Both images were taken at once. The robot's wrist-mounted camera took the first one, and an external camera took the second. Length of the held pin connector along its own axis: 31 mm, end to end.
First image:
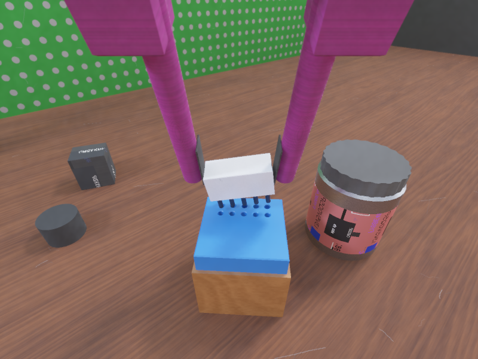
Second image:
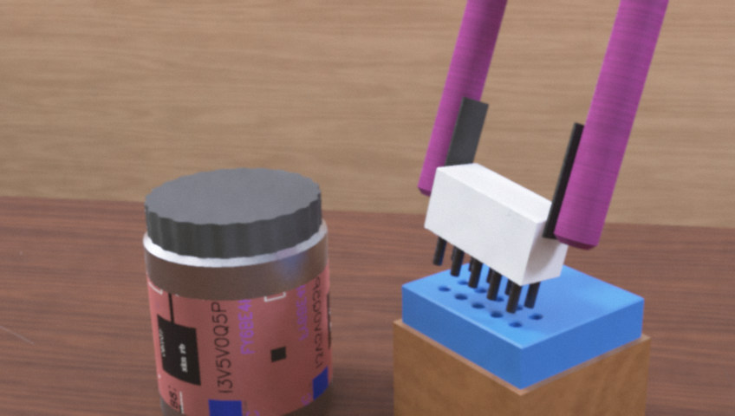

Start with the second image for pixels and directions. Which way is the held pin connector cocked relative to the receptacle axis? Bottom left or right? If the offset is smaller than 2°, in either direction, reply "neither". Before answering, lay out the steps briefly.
Bottom at (481, 284)
30 mm back along its center line: (504, 193)
If it were straight, that would be at (483, 191)
The difference has a component of 20.5 px right
At about 3.43 px/mm, that's 20.5 / 3.43 = 6.0 mm
Its upper end leans asin(6.0 / 30) = 12° that way, so its bottom points left
Answer: Left
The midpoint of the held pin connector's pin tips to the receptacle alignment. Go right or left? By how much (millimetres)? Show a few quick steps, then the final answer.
Bottom at (481, 284), receptacle at (488, 301)
Gap along the axis ≈ 6.8 mm
Pushed straight in, it lands at (481, 304)
Its miss has a component of 7.2 px left
Scale that way ≈ 3.27 px/mm
Offset = 7.2 / 3.27 = 2.2 mm
Answer: Right, 2.2 mm
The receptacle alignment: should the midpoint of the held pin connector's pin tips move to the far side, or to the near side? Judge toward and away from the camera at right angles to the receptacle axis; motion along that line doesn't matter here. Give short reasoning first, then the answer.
The second image: bottom at (481, 284), receptacle at (488, 301)
The first image: bottom at (244, 199), receptacle at (244, 209)
Let g be the gap along the axis, d the offset away from the second image's camera, and s the offset to the right in the second image
s ≈ -2.2 mm
In the second image it looks 5.3 mm out along the axis: 0.91 g + 0.43 d = 5.3
In the first image it looks 6.9 mm out along the axis: 0.72 g - 0.49 d - 0.49 s = 6.9
Solving: g = 6.8 mm, d = -2.0 mm
Answer: Far side
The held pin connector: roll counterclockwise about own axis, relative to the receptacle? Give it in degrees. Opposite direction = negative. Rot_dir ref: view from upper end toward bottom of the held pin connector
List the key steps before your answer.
Across its bottom, its midline runs from (443, 259) to (523, 310)
Matched to the receptacle, that would run from (445, 259) to (521, 311)
So it's rolled about 3° counterclockwise
Answer: 3
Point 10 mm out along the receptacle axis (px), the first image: (244, 198)
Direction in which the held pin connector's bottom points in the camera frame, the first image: [0.16, 0.71, 0.69]
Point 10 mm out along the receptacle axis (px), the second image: (489, 272)
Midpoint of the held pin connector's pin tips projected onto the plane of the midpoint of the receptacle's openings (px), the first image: (244, 206)
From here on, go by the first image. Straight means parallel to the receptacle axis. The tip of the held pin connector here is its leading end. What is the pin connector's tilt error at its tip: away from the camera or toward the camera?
The tip is off by 8° away from the camera.
